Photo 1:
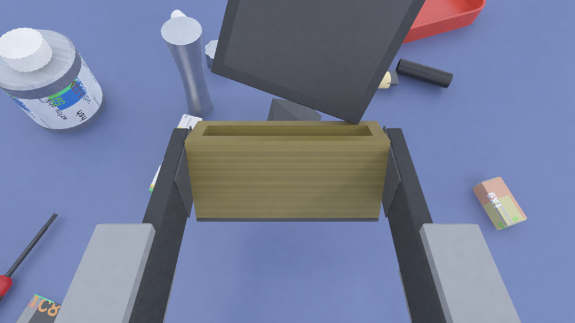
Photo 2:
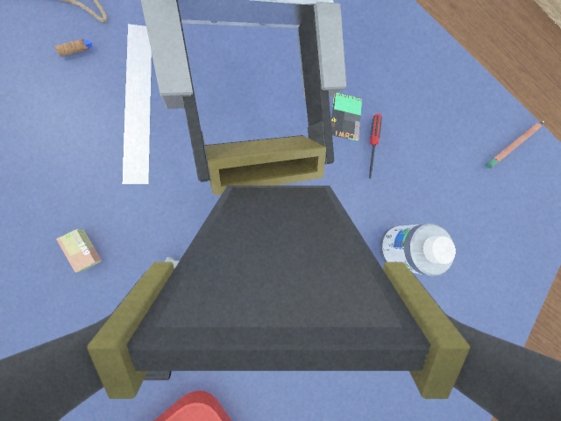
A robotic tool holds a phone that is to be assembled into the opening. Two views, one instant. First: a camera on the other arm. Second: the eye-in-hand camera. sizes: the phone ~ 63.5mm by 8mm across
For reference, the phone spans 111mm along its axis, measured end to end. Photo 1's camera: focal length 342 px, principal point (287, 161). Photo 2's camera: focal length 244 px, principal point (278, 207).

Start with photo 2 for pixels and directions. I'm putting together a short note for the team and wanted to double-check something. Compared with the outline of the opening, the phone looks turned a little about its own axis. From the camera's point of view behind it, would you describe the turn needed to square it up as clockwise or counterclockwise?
Counterclockwise
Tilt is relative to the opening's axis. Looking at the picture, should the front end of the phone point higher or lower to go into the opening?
higher
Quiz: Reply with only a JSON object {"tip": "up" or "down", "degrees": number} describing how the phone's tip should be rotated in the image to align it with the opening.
{"tip": "up", "degrees": 7}
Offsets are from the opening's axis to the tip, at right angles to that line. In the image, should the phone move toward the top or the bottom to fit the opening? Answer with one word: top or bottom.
top
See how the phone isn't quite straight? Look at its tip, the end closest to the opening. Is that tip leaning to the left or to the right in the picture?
Right
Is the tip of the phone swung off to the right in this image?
Yes.
